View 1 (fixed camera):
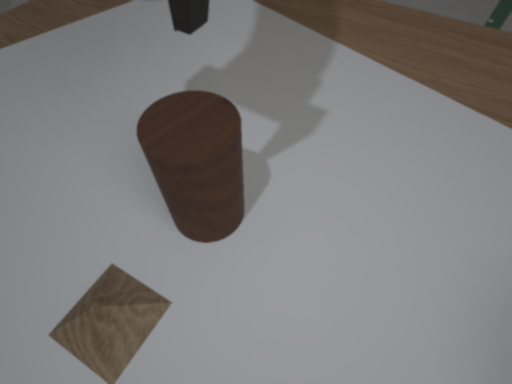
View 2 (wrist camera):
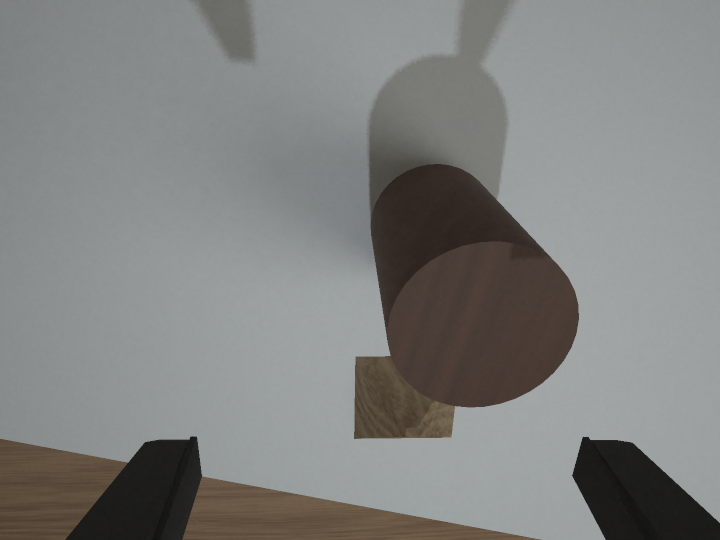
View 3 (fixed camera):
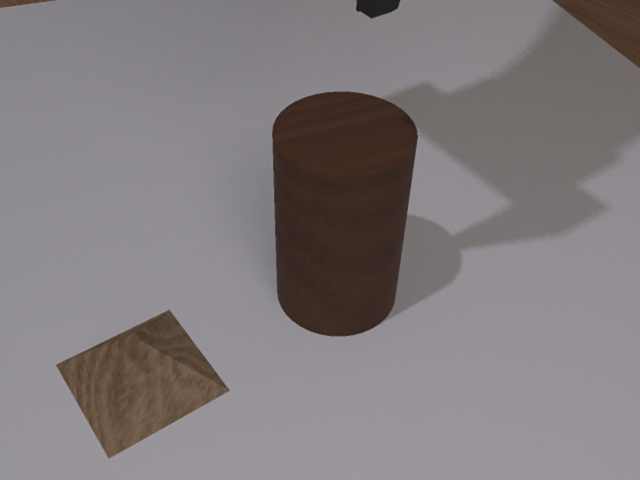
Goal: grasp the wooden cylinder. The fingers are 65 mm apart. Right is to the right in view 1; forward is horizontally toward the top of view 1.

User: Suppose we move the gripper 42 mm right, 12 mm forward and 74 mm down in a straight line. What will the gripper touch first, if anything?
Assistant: Nothing
